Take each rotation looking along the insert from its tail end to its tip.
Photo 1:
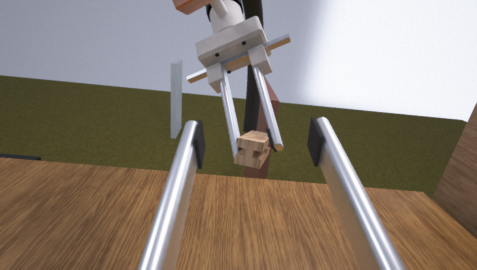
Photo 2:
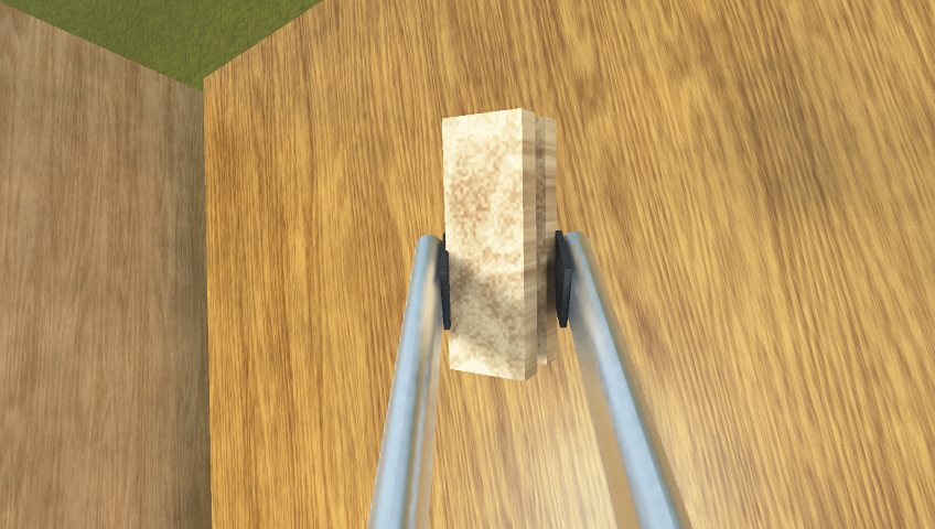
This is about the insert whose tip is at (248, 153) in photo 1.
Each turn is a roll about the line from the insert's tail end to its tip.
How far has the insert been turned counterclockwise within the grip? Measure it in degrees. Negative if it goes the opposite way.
29
